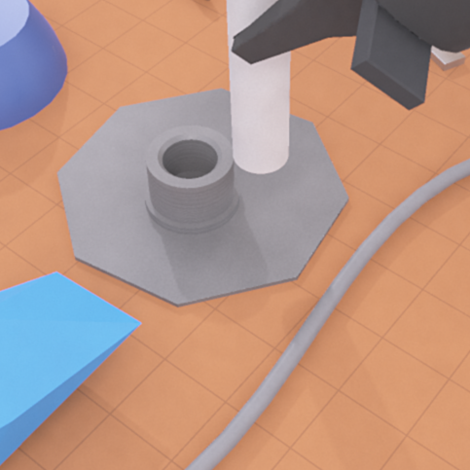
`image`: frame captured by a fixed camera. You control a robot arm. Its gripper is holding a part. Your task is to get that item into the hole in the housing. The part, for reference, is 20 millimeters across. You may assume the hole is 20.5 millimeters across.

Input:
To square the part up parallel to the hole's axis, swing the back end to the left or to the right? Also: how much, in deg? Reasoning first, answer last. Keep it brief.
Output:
Tip at (260, 153)
50 mm back along its center line: (259, 41)
If it were straight, that would be at (262, 43)
The difference has a component of 3.0 px to the left
At about 3.12 px/mm, that's 3.0 / 3.12 = 1.0 mm
Its back end leans asin(1.0 / 50) = 1° that way, so its tip points to the right
=> right, 1°
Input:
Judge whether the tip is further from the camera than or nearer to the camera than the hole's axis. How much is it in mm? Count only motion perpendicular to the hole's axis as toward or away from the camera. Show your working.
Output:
Tip at (260, 153), hole at (189, 155)
Gap along the axis ≈ 6.4 mm
Pushed straight in, it lands at (260, 166)
Its miss has a component of 12.1 px nearer to the camera
Scale that way ≈ 1.95 px/mm
Offset = 12.1 / 1.95 = 6.2 mm
=> nearer, 6.2 mm
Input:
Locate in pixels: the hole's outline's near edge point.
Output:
(189, 175)
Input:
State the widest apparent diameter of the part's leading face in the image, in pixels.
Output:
55 px
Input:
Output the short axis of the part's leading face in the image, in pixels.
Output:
39 px
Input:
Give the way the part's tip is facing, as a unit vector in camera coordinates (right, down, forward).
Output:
[0.01, 0.68, 0.73]
